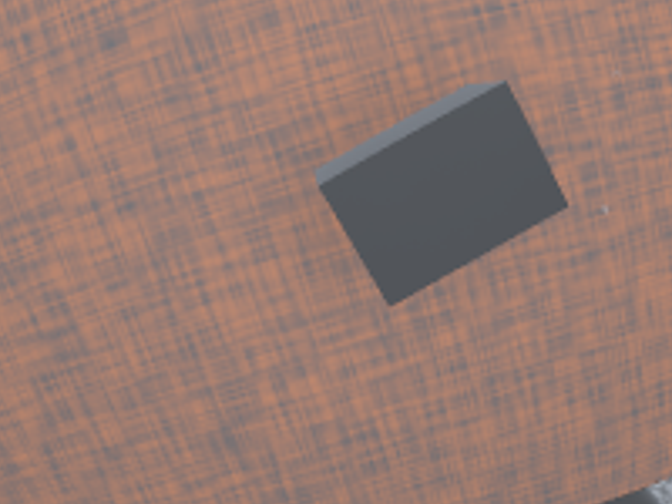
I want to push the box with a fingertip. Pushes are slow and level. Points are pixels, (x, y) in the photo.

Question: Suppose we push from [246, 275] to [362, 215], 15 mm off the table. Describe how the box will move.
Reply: It slides along with almost no turn.

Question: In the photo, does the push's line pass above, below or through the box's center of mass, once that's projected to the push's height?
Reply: Through it
